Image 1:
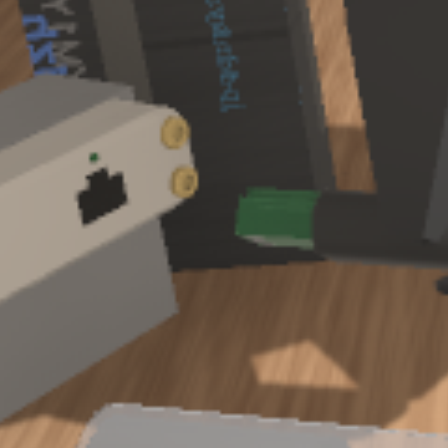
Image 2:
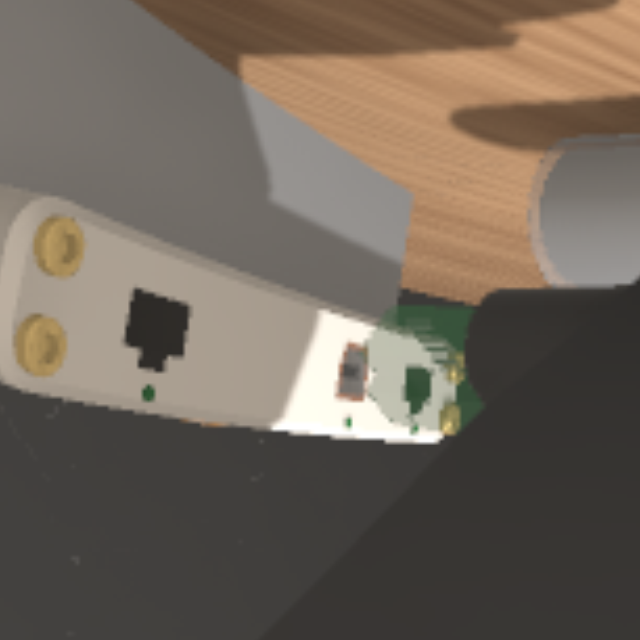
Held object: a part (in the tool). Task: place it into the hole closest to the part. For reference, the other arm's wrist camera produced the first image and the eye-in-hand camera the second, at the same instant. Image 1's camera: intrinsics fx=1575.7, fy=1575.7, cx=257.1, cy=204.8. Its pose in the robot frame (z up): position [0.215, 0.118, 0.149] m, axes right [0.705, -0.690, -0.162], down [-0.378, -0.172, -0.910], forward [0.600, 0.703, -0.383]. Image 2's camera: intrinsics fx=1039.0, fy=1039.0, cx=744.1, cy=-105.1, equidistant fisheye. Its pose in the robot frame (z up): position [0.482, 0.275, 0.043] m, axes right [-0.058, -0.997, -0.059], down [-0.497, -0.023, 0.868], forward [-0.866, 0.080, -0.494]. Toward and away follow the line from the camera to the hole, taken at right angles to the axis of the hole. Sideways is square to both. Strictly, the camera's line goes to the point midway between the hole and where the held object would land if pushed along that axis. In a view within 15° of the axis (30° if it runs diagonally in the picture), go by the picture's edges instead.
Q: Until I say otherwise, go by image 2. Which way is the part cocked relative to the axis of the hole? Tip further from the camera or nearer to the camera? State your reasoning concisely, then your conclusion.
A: If it were straight, the part would be seen about 65° from end-on
It's seen about 45° from end-on
Its tail end leans 65 - 45 = 20° nearer to the camera, so its tip points further from the camera
Answer: Further
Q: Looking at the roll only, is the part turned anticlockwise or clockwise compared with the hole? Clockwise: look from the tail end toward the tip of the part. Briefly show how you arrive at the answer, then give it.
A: Across its tip, its midline runs from [382, 400] to [423, 337]
Matched to the hole, that would run from [400, 410] to [407, 325]
So it's rolled about 35° clockwise
Answer: Clockwise
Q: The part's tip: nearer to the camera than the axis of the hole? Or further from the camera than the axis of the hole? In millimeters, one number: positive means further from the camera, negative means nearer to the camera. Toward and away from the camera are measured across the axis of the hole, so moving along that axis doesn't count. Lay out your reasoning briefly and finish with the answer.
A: Image 2: tip at [403, 368], hole at [158, 324]
Image 1: tip at [249, 221], hole at [102, 198]
Let g be the gap along the axis, d the offset away from image 2's camera, and s the offset downward in image 2
s ≈ -0.6 mm
In image 2 it looks 24.8 mm out along the axis: 0.79 g + 0.61 d = 24.8
In image 1 it looks 26.1 mm out along the axis: 0.68 g - 0.61 d - 0.41 s = 26.1
Solving: g = 34.5 mm, d = -4.0 mm
Answer: -4.0
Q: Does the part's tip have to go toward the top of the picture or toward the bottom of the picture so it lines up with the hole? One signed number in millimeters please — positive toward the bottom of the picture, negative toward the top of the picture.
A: 0.6
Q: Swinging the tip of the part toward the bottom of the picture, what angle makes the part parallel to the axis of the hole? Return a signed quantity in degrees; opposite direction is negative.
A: -3
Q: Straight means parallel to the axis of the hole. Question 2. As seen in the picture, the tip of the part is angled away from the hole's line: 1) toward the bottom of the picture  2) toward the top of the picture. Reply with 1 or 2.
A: 1
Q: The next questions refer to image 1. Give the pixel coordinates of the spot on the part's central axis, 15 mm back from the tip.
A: [328, 226]
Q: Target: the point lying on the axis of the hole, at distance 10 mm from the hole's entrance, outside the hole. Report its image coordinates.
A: [138, 206]
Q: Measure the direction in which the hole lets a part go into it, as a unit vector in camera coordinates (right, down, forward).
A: [-0.73, -0.15, 0.67]
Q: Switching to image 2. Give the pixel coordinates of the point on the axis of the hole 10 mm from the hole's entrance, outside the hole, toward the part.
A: [225, 339]
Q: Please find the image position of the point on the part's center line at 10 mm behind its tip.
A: [478, 373]
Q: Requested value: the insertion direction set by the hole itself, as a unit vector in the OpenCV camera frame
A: [-0.99, 0.00, 0.13]
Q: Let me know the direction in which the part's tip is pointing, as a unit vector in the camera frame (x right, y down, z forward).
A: [-0.89, 0.22, 0.39]
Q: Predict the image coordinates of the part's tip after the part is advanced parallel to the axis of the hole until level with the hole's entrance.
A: [138, 314]
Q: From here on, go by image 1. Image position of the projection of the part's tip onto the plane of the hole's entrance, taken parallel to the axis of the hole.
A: [118, 192]
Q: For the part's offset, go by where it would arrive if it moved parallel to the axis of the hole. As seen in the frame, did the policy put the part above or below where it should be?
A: Above
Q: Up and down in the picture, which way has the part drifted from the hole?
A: Up
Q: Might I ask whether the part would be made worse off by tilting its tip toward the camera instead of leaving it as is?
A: Yes
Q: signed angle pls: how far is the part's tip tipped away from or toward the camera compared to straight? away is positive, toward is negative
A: -19°
